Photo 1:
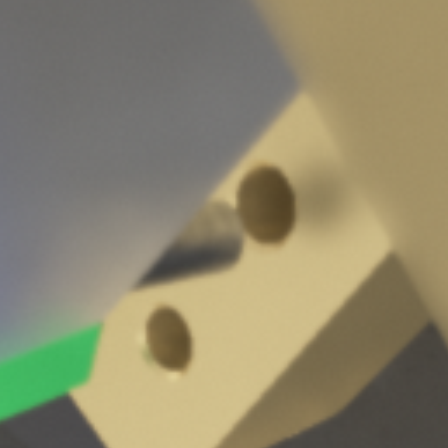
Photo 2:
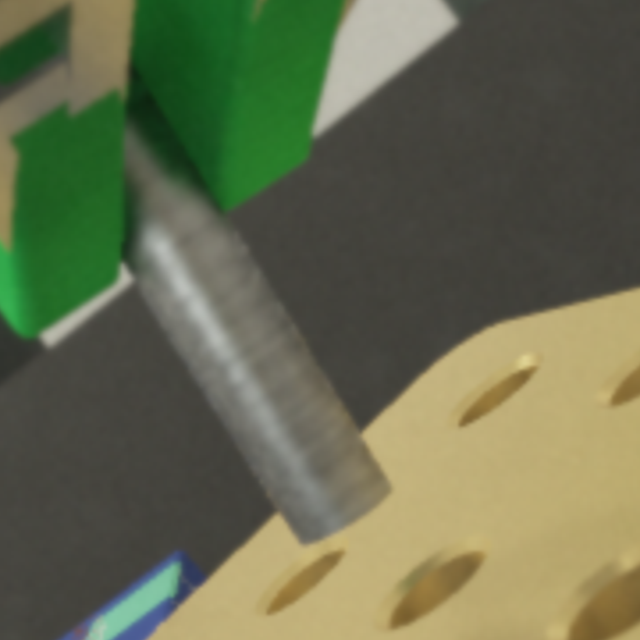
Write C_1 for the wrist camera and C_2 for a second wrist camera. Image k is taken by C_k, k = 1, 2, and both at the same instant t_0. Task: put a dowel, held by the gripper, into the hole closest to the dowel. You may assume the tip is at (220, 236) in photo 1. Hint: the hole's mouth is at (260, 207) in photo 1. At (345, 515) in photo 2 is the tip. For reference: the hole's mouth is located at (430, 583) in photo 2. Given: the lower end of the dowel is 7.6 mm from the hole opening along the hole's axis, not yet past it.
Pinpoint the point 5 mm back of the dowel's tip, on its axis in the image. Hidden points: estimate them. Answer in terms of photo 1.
(181, 244)
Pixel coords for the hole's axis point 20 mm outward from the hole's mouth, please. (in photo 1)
(123, 255)
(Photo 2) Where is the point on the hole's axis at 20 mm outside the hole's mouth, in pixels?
(247, 357)
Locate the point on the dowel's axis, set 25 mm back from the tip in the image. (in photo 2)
(144, 192)
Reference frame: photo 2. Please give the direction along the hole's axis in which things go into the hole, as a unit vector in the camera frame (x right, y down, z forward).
[0.64, 0.74, 0.21]
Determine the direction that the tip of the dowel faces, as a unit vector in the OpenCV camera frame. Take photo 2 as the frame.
[0.54, 0.82, 0.17]
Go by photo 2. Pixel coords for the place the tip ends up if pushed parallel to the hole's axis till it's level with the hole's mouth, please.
(414, 599)
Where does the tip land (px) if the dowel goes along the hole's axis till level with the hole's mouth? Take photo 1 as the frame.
(269, 218)
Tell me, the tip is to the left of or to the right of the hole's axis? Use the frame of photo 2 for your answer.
Left
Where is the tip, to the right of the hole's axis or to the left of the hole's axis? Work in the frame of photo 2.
Left
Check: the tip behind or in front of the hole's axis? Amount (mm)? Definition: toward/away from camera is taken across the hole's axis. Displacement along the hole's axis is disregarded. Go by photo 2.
In front, 0.6 mm
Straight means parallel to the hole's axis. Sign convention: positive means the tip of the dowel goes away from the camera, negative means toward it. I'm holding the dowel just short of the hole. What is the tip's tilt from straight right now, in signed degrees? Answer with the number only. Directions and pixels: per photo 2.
-3.8
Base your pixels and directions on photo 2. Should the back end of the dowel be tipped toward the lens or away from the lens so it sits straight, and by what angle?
Toward the lens, 3.8°
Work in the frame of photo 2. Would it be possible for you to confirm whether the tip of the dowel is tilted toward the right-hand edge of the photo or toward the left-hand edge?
It is tilted toward the left-hand edge.
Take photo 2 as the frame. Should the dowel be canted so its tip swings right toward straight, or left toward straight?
Right
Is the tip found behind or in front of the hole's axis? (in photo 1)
In front
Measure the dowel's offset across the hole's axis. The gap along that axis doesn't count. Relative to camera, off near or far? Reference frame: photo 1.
Near
